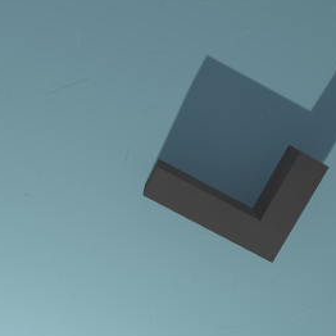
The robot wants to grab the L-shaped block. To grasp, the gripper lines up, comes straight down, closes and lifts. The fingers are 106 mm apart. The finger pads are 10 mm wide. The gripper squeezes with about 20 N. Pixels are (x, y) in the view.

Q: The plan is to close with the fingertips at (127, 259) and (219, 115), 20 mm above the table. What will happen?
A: It's held firmly, and lifts cleanly.
